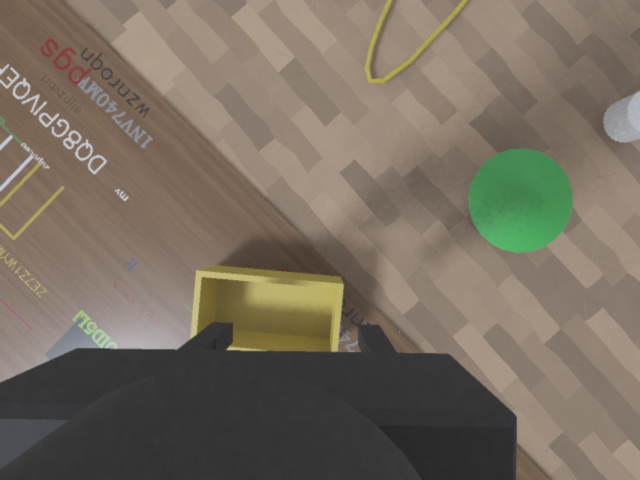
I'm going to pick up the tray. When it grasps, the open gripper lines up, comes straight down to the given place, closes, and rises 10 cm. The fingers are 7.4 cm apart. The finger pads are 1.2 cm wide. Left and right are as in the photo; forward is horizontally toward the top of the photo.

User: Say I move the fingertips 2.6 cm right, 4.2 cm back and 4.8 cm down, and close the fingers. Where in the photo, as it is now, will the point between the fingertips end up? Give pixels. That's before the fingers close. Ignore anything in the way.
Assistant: (336, 367)

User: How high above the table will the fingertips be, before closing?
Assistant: 1.8 cm

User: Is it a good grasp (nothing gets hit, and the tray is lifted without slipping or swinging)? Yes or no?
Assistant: No
